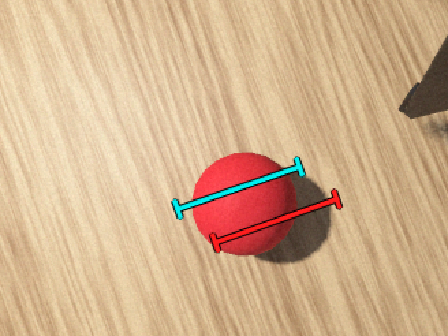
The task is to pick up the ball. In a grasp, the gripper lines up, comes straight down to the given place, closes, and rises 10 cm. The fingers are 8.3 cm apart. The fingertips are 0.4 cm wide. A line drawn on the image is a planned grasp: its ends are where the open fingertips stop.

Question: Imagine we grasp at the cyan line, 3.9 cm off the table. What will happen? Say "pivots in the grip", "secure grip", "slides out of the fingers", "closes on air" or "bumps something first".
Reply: secure grip
